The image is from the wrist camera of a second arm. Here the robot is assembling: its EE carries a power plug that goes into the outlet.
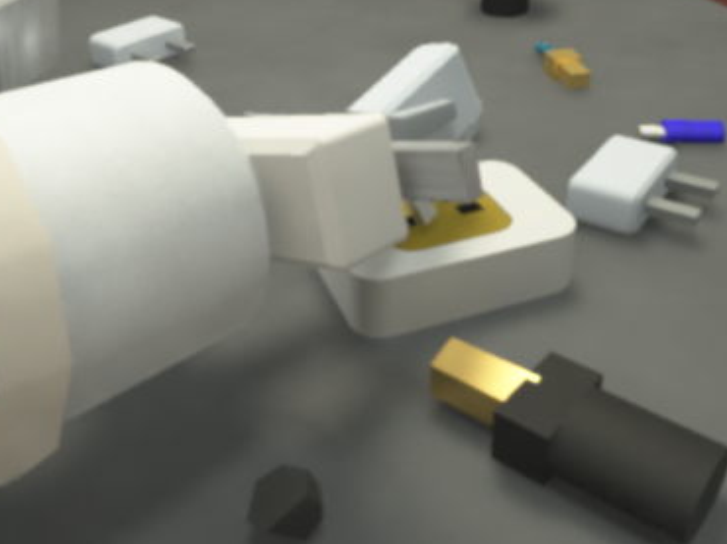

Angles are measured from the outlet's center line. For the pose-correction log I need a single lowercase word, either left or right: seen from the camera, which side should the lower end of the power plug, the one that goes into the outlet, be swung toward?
left
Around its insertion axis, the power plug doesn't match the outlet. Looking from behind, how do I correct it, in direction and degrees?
Clockwise by 27°
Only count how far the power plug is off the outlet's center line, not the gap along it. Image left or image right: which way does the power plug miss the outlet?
Image right
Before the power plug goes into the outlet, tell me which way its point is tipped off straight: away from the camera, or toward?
Away
